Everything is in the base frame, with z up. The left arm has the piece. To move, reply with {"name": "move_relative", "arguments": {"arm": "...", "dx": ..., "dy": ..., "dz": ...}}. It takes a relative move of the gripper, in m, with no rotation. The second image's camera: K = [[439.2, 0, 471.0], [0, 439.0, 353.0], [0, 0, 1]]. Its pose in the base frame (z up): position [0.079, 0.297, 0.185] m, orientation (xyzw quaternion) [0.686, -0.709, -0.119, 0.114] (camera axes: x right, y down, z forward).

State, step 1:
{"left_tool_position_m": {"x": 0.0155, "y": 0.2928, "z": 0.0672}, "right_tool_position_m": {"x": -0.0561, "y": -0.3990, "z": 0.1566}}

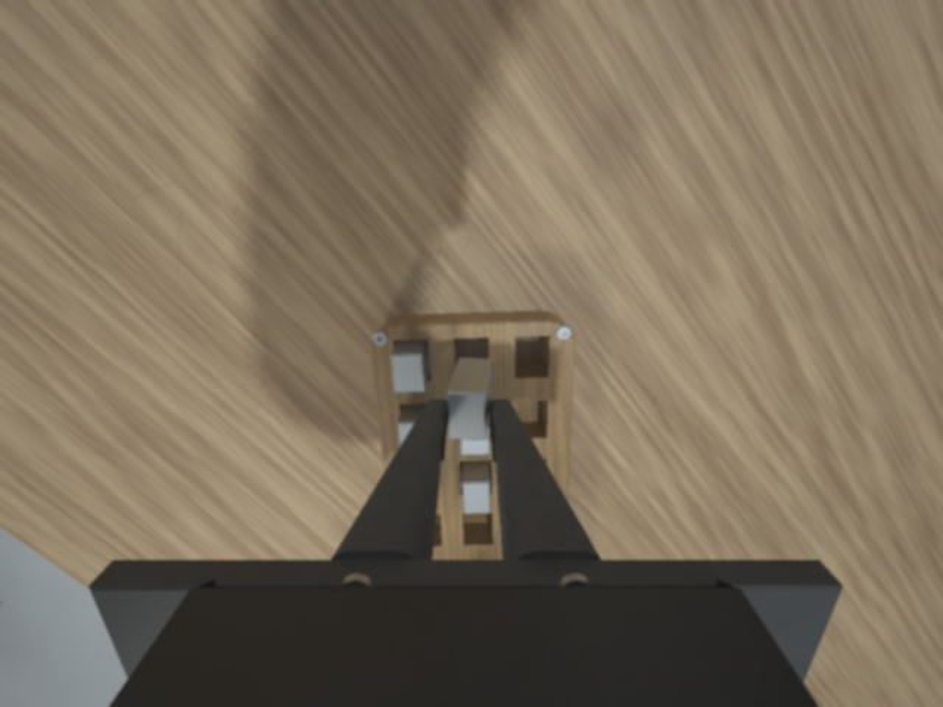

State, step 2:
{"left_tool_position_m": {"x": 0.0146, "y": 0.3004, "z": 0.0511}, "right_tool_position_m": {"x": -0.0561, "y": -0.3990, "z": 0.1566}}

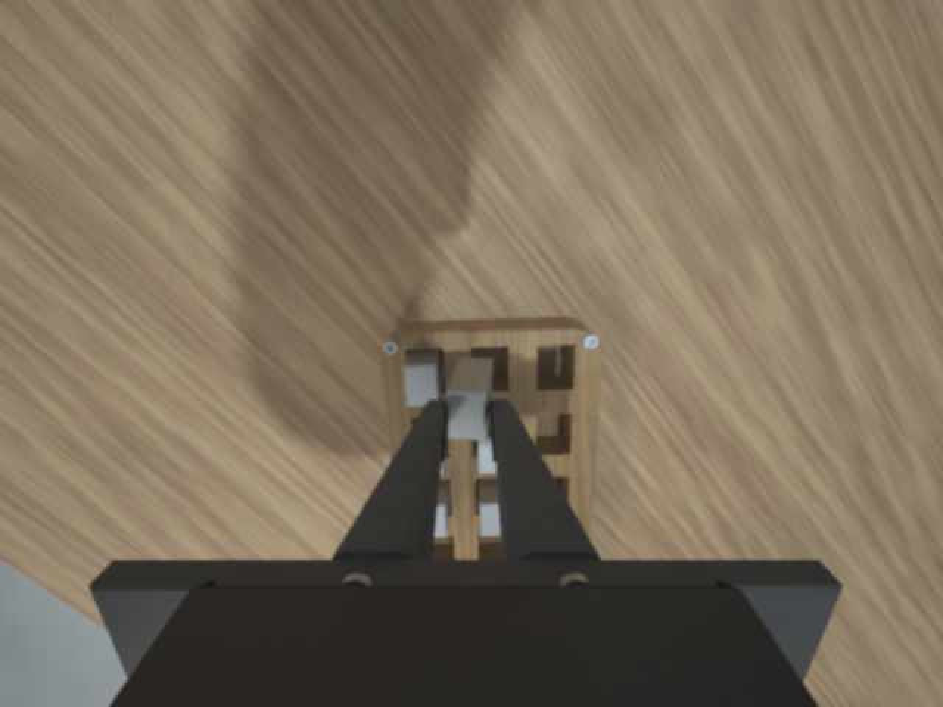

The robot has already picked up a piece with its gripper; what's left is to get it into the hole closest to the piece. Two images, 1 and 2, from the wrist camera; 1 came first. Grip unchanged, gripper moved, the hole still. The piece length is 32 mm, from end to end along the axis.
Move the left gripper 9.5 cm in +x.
{"name": "move_relative", "arguments": {"arm": "left", "dx": 0.0950, "dy": 0.0000, "dz": 0.0000}}

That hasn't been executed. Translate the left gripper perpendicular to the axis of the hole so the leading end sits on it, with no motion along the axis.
{"name": "move_relative", "arguments": {"arm": "left", "dx": -0.0004, "dy": -0.0059, "dz": 0.0000}}
